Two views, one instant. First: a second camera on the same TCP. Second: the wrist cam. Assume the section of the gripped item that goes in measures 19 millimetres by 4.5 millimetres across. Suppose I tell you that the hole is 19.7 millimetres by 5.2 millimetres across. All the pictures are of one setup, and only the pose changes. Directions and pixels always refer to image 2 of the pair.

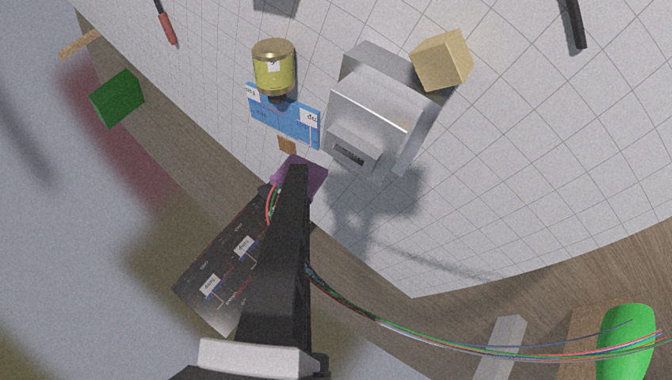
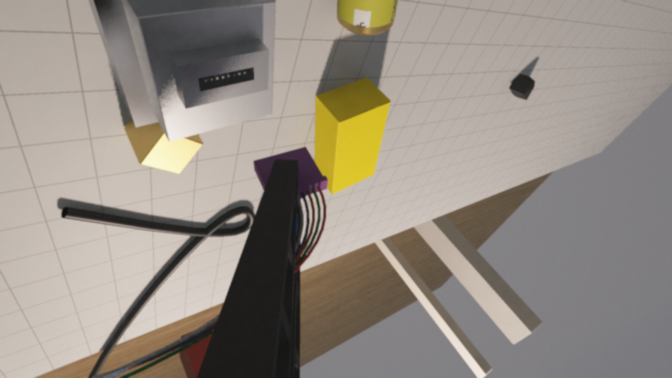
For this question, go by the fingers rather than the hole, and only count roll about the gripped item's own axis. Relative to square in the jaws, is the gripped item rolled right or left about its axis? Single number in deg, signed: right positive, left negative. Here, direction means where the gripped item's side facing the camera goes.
5
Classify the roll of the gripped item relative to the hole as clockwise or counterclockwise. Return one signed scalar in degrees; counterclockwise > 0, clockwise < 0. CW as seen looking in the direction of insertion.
4
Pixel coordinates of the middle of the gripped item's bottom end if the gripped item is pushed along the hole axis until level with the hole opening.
[246, 109]

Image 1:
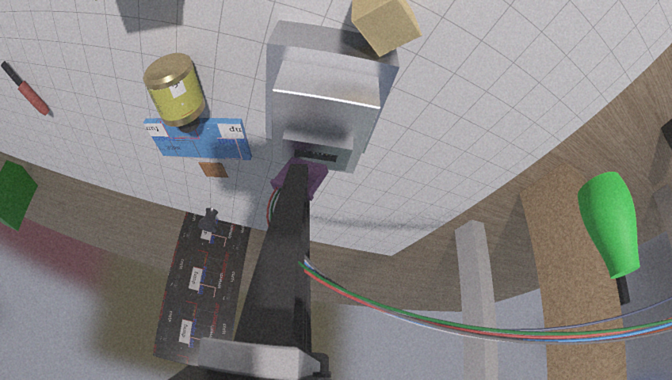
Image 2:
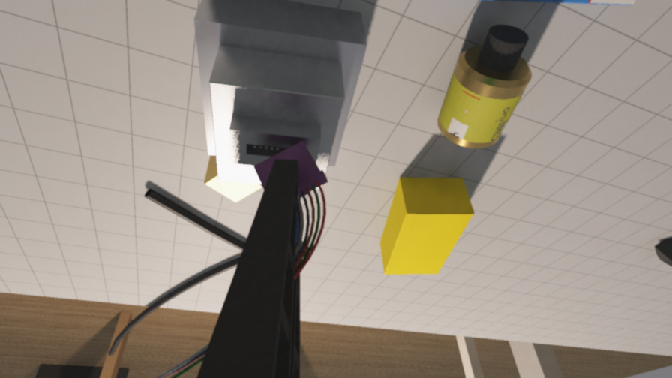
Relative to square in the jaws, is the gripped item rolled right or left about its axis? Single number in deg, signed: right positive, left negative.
-13
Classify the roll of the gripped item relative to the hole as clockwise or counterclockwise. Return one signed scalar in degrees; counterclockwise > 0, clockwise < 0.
23
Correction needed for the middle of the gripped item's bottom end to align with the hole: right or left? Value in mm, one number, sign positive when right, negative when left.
-2
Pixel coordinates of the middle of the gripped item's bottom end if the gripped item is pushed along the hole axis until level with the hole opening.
[280, 148]

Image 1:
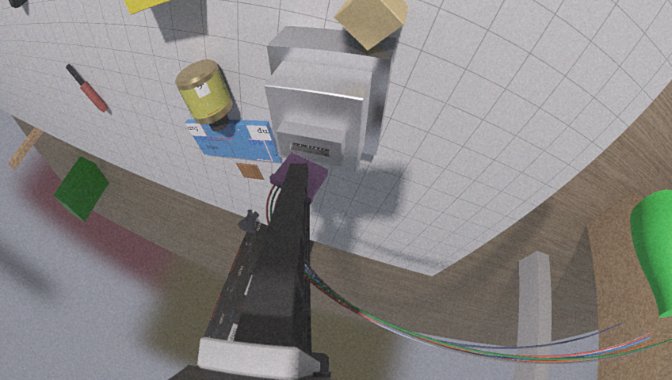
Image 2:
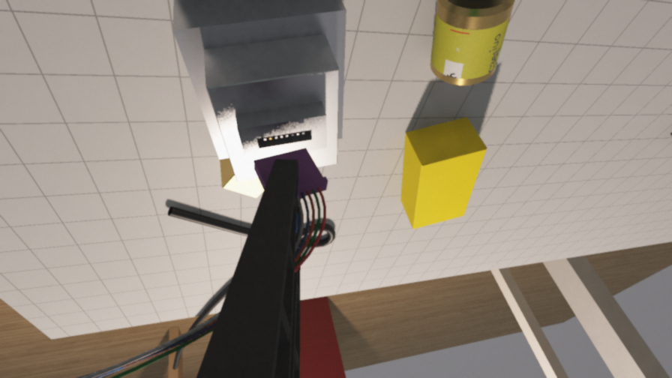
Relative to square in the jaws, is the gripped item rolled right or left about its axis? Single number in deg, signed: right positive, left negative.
8
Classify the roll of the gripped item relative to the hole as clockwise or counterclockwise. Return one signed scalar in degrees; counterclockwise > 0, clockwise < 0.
-8
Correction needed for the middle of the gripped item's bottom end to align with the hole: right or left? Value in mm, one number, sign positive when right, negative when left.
3
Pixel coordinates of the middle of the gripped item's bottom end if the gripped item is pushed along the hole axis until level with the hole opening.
[276, 140]

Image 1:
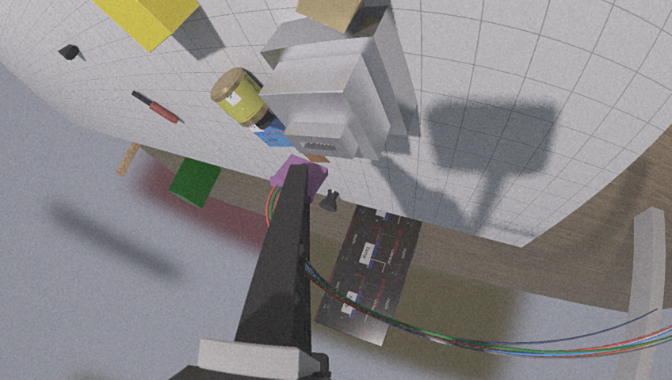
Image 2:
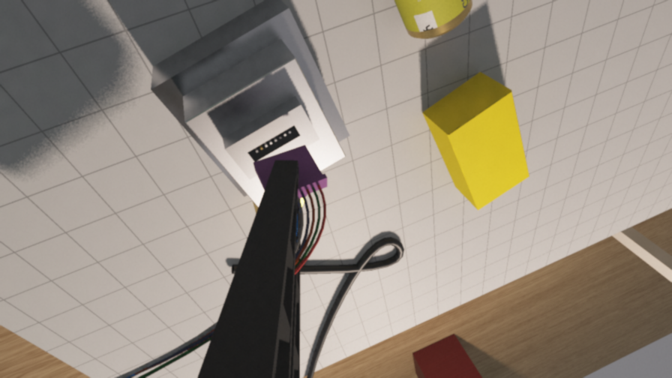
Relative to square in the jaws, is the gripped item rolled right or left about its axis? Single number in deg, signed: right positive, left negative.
0
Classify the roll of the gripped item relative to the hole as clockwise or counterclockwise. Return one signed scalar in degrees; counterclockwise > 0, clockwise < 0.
-18
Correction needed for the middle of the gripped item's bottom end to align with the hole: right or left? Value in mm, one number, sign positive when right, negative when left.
0
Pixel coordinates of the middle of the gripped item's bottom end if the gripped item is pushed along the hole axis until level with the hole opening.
[274, 143]
